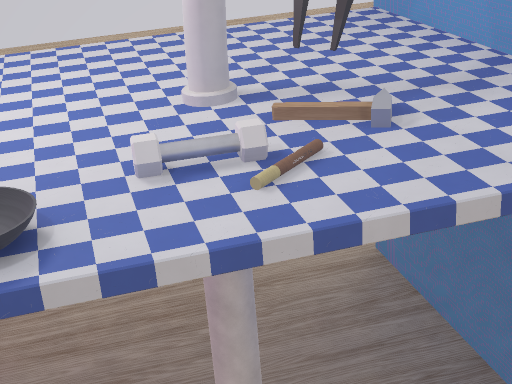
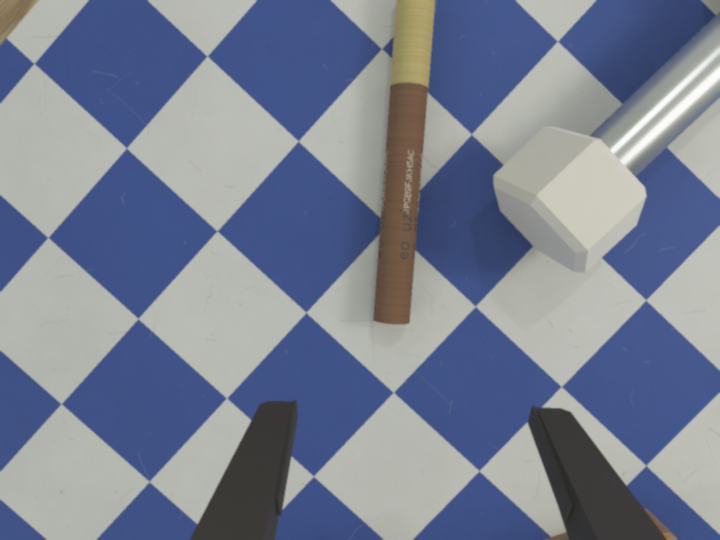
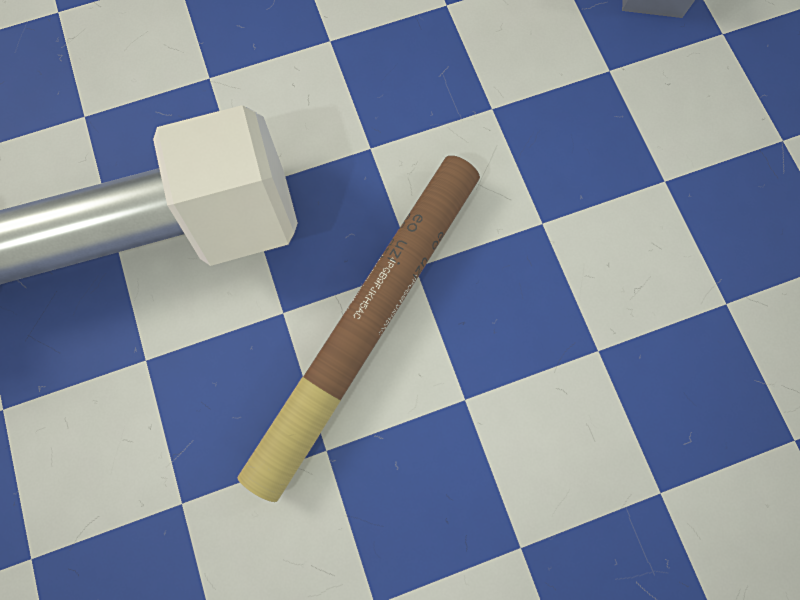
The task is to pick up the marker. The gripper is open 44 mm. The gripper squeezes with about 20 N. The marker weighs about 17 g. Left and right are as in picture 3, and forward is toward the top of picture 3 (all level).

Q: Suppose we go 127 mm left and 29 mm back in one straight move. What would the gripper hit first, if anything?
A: Nothing
